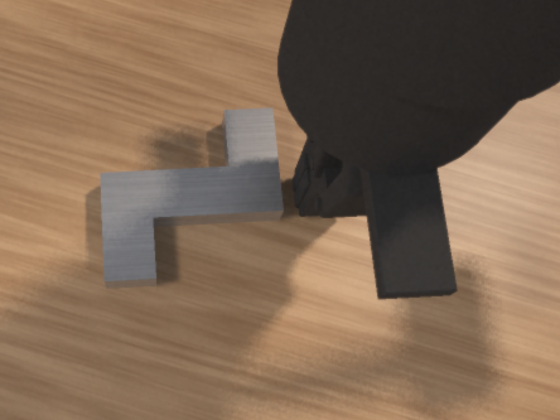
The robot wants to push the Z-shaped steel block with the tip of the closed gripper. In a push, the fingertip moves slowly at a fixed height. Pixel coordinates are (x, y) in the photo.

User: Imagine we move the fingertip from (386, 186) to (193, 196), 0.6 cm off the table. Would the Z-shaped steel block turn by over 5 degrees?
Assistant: No

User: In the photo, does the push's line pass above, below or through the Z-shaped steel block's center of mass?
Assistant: Through it

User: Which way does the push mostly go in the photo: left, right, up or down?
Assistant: left
